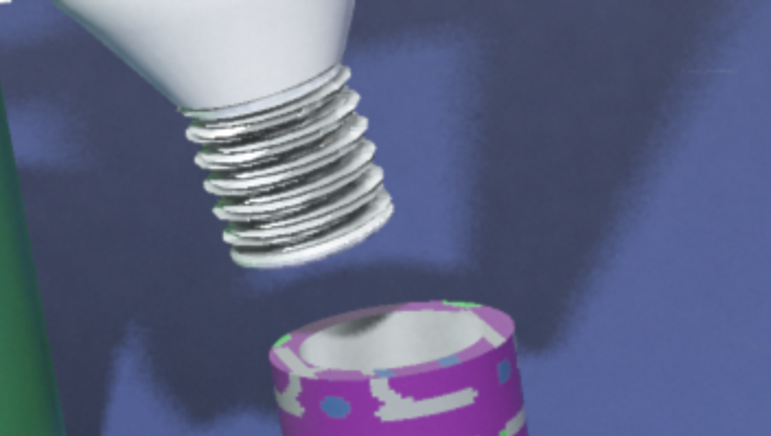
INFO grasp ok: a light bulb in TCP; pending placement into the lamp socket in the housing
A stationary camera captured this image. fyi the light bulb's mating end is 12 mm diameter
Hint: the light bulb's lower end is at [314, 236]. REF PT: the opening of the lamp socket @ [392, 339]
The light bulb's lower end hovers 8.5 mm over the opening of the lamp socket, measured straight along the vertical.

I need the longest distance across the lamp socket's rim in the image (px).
187 px
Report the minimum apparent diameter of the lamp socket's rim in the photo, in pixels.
54 px
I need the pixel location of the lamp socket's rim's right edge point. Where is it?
[484, 326]
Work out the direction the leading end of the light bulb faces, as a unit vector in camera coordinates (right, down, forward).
[0.24, 0.87, 0.43]
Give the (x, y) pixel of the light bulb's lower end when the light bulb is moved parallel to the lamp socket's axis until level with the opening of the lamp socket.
[332, 353]
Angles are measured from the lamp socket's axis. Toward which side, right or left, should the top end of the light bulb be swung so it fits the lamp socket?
right
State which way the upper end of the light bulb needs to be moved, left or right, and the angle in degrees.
Right, 10 degrees
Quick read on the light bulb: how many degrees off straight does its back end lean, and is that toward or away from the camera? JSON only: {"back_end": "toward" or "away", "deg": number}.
{"back_end": "toward", "deg": 2}
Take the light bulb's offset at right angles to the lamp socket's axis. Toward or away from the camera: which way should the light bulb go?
Away from the camera
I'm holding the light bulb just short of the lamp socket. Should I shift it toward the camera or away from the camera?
I should shift it away from the camera.
